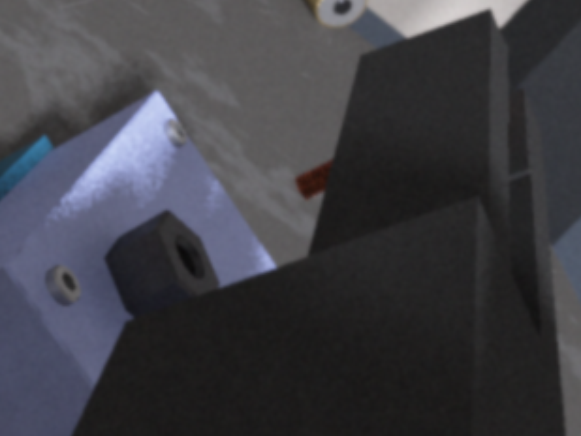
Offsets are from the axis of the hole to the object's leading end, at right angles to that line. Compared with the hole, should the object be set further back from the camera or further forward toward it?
Further forward
